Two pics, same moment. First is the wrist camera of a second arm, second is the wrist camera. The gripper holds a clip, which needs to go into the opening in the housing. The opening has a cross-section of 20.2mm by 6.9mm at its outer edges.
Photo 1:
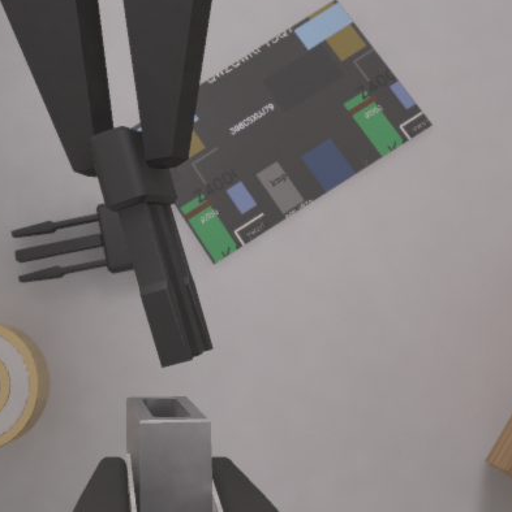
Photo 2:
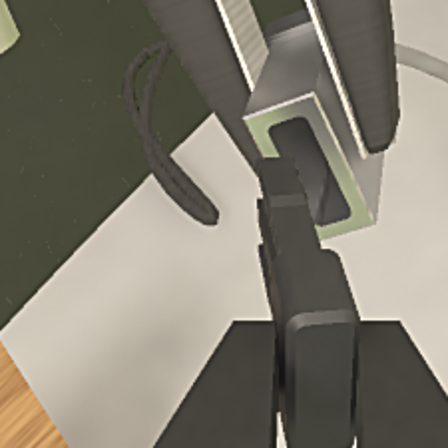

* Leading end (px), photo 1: (188, 357)
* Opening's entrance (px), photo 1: (165, 407)
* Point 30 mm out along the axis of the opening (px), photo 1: (162, 245)
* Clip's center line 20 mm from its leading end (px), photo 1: (158, 254)
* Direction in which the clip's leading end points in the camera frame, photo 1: [0.27, 0.94, -0.22]
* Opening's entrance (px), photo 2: (310, 173)
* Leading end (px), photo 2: (275, 206)
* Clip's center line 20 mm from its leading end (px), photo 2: (294, 278)
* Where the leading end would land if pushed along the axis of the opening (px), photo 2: (283, 177)
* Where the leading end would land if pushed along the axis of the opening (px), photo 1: (189, 407)

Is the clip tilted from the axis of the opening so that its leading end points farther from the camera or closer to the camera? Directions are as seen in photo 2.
Farther

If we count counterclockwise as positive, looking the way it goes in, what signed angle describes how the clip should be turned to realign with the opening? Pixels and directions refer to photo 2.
24°

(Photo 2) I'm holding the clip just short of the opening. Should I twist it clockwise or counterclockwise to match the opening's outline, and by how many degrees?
Counterclockwise, 24 degrees.

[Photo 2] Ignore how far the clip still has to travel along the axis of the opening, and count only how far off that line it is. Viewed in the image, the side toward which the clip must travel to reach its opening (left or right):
Right

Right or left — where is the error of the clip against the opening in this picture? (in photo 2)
Left

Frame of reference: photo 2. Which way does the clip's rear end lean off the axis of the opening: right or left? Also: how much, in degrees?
15° right

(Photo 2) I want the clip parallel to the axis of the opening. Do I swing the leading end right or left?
Right

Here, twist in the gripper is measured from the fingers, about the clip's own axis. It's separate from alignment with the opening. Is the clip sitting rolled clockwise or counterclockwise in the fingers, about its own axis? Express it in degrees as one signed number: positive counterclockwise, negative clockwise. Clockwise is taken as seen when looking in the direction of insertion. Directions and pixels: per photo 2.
-1

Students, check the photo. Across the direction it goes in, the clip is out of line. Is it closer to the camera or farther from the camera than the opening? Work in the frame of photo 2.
Farther
